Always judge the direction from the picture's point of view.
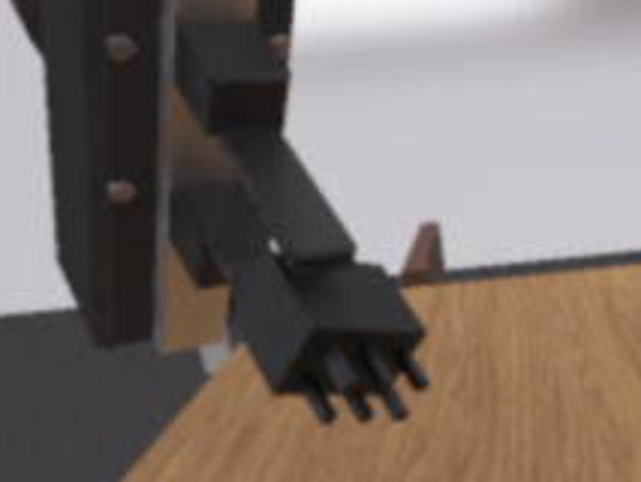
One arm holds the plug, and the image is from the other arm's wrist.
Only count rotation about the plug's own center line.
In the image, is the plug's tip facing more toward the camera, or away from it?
Toward
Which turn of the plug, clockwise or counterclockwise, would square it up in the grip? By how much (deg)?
19° counterclockwise
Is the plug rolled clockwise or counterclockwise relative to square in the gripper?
Clockwise
